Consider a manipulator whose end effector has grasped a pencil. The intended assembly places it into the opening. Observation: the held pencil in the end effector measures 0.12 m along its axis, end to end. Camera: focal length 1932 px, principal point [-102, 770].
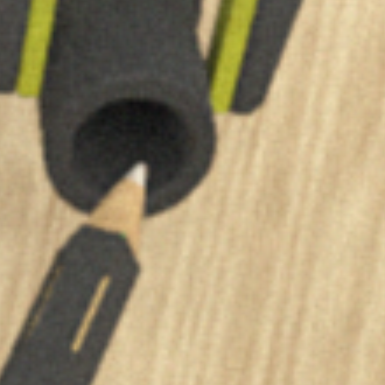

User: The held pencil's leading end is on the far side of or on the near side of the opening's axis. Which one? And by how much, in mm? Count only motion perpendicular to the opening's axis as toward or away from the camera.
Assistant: 0 mm
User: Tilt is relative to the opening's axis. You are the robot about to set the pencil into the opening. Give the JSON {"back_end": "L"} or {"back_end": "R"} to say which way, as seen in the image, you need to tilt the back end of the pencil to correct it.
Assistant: {"back_end": "R"}
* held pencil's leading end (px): [140, 168]
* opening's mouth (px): [130, 152]
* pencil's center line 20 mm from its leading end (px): [89, 281]
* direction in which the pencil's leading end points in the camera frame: [0.34, -0.76, 0.55]
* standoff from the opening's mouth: 3 mm
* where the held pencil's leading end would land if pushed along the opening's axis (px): [138, 152]
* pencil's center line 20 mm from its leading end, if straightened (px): [159, 287]
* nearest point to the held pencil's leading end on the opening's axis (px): [132, 168]
